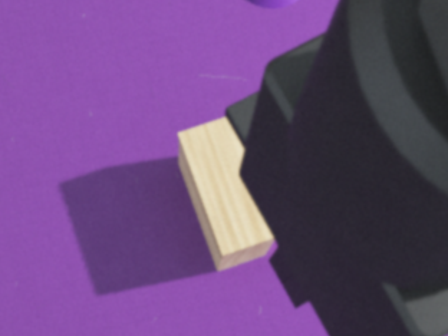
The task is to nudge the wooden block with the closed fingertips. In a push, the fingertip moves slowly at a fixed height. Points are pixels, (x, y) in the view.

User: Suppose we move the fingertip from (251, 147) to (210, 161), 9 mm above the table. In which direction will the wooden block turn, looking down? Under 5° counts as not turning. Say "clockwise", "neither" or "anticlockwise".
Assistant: anticlockwise
